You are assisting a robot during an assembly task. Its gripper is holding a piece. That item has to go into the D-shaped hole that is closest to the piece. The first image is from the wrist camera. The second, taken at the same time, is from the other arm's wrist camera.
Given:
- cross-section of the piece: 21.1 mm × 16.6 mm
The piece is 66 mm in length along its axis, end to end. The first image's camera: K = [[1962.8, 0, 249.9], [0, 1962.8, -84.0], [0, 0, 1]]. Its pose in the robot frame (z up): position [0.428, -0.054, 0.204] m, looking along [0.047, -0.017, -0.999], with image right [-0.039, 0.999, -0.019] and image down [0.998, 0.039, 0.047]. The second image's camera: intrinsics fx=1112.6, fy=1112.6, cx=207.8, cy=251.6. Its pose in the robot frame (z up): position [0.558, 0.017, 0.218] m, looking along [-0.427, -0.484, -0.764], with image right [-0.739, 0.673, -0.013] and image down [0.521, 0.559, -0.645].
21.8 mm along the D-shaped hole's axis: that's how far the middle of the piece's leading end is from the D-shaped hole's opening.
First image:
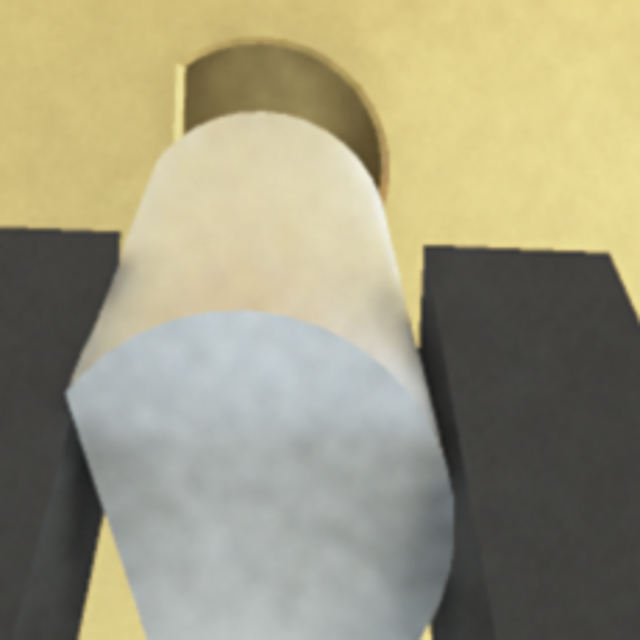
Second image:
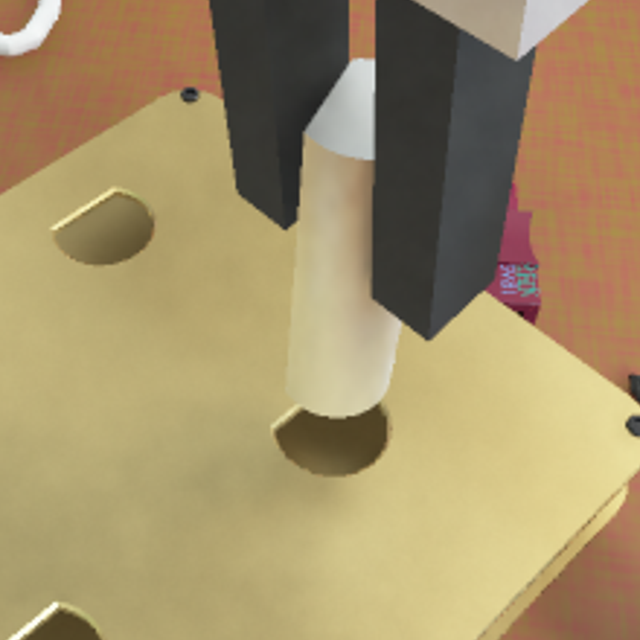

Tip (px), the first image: (258, 239)
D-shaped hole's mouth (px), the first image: (257, 169)
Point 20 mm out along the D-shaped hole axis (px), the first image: (253, 211)
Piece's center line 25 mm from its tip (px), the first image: (253, 314)
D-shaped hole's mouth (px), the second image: (330, 422)
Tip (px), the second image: (334, 369)
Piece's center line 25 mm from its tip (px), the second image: (344, 286)
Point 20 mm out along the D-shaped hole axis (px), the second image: (338, 367)
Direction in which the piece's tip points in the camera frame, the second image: [0.01, 0.65, 0.76]
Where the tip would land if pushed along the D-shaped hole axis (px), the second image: (326, 430)
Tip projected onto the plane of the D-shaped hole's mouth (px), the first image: (262, 189)
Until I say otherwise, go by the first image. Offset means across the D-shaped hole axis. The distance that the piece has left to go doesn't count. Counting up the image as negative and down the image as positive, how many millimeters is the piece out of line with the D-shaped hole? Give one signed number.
+1.9 mm
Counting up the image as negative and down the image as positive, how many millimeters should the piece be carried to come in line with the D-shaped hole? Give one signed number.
-1.9 mm
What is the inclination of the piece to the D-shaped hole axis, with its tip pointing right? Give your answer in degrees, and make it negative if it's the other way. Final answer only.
0
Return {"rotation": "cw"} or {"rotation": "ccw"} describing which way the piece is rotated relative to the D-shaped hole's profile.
{"rotation": "ccw"}
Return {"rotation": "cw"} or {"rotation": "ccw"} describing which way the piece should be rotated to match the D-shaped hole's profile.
{"rotation": "cw"}
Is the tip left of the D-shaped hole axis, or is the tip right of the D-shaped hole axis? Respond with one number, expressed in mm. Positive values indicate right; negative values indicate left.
0.5
